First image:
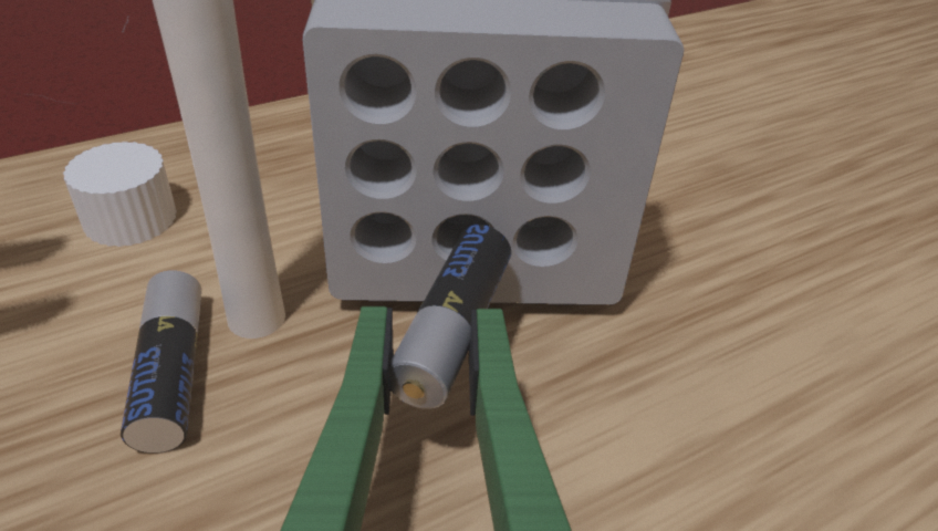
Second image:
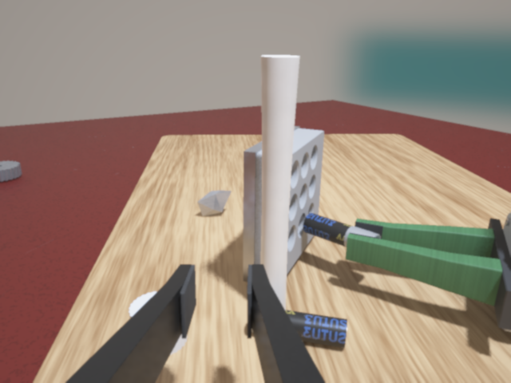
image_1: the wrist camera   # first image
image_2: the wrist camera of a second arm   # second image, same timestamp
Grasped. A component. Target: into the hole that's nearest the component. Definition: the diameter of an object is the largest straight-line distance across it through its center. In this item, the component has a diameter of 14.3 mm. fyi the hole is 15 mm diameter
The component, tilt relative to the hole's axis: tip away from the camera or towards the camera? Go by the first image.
Away
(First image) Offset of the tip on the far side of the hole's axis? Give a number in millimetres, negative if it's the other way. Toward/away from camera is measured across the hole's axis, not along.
-0.1
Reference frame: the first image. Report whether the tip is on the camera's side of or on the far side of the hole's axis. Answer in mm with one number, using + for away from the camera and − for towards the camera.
-0.1
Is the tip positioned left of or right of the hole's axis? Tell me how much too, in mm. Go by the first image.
Right, 5.3 mm
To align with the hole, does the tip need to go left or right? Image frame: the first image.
Left
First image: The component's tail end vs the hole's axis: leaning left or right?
Left
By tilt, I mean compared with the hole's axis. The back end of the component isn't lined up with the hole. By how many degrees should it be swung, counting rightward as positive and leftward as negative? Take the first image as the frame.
+19°
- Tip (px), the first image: (485, 246)
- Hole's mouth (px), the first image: (464, 239)
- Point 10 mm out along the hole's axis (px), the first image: (465, 265)
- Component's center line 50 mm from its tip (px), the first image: (415, 386)
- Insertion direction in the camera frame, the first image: [-0.02, -0.66, 0.75]
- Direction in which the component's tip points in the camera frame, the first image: [0.31, -0.61, 0.73]
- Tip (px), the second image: (308, 222)
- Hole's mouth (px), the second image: (301, 225)
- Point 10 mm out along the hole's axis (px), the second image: (316, 228)
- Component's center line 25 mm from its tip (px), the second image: (340, 233)
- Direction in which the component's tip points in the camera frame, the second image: [-0.74, -0.23, 0.64]
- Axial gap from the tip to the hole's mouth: 3.2 mm
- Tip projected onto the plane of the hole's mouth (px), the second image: (304, 221)
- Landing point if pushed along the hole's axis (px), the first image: (484, 238)
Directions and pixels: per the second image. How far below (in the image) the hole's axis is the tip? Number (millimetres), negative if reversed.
-2.7
